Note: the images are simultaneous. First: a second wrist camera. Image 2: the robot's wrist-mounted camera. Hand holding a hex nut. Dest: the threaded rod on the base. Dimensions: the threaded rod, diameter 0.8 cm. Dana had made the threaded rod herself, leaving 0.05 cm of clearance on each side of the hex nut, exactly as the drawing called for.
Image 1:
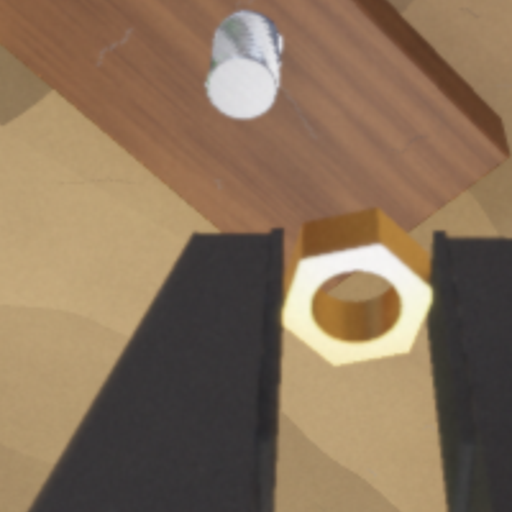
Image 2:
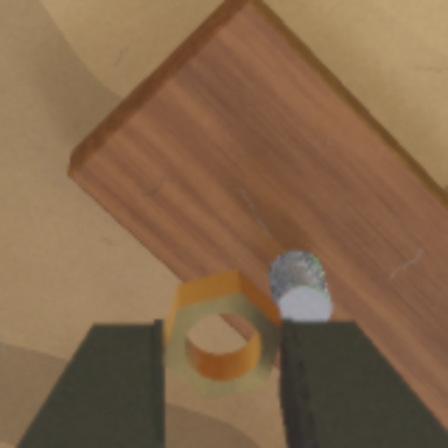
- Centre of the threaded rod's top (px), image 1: [242, 88]
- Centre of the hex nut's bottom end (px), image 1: [355, 265]
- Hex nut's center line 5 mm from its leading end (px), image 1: [356, 296]
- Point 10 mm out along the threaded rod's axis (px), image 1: [236, 133]
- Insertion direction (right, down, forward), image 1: [0.00, -0.54, 0.84]
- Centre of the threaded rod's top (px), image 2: [303, 311]
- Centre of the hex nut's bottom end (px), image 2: [220, 321]
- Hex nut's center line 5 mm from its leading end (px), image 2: [222, 340]
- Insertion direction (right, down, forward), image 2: [0.04, -0.49, 0.87]
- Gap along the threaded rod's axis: 20 mm
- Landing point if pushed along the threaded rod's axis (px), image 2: [214, 253]
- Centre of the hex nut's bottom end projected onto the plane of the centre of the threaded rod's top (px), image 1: [351, 160]
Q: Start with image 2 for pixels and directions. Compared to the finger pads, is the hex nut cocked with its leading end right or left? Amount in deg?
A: 0 degrees
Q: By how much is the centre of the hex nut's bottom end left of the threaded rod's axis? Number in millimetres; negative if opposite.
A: 11
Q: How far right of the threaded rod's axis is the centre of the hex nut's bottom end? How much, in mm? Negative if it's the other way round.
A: -11
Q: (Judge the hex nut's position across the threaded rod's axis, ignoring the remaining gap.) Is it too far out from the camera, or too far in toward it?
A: Too far in toward the camera, 11 mm.
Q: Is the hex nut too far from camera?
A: No
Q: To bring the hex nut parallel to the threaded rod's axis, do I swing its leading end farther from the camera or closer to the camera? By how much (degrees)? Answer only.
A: 0 degrees
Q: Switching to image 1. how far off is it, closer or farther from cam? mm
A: farther, 8 mm
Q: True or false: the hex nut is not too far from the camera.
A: False
